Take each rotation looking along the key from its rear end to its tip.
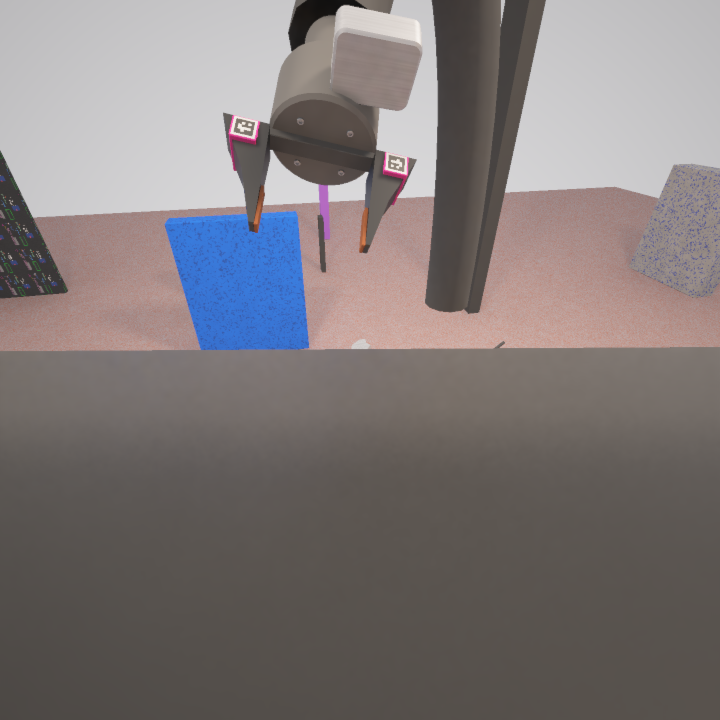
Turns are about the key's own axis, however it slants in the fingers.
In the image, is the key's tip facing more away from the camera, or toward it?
away
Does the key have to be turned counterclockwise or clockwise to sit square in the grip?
clockwise
